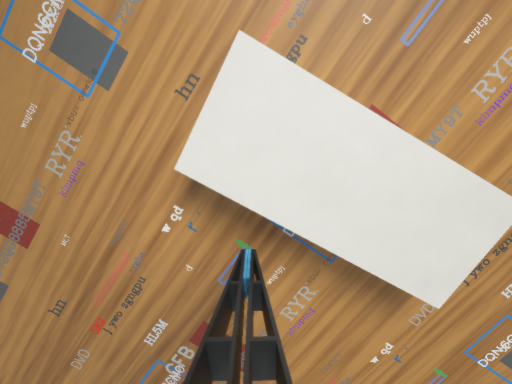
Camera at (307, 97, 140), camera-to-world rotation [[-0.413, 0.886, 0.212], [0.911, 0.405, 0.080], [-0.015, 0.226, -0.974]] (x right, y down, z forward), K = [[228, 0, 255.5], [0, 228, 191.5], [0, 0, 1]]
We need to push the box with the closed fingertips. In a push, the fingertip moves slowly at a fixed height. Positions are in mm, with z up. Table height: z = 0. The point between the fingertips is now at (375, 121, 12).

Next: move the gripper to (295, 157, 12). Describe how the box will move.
It slides along with almost no turn.

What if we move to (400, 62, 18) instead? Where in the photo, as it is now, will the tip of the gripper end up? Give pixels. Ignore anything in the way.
(140, 259)
